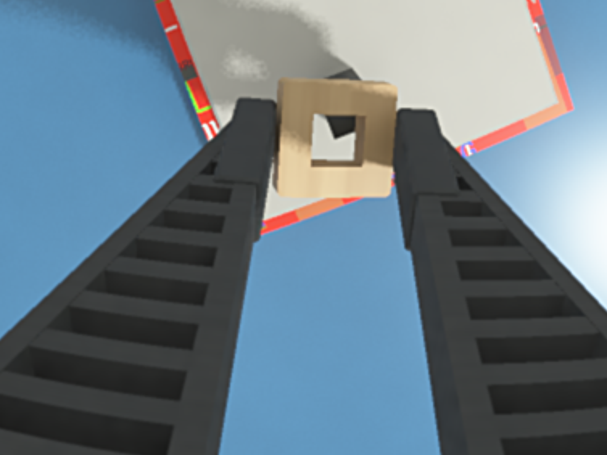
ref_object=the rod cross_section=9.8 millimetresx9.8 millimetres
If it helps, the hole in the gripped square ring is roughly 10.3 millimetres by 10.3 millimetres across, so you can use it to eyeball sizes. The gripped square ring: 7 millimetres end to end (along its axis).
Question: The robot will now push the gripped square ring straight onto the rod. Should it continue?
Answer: No. Tilt the gripped square ring's tail end 9 degrees left and 3 degrees toward the bottom of the picture, pivoting on its leading end. Twist it 24 degrees counterclockwise, as seen from its tail end. Shift the gripped square ring 4 mm right and 4 mm toward the top of the picture. Then push it straight on.
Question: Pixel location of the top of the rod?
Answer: (348, 110)
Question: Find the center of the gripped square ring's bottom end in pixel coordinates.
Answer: (330, 134)
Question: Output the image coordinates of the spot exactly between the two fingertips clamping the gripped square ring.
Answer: (334, 131)
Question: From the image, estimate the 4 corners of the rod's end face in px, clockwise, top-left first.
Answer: (317, 97), (362, 80), (378, 123), (334, 140)
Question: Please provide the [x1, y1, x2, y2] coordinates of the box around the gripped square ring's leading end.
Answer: [271, 76, 387, 188]
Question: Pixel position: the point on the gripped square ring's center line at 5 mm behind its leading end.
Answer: (336, 139)
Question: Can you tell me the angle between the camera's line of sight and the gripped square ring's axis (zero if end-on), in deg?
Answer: 18 degrees
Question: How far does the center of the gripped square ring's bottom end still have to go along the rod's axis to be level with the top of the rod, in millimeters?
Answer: Can't tell exactly when looking along the axis: about 0 to 8 mm. A side view would help.
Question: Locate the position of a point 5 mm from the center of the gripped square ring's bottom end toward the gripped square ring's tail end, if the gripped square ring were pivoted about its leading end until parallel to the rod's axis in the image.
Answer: (332, 140)
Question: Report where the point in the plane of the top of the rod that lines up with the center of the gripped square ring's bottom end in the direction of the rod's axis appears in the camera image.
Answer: (327, 128)
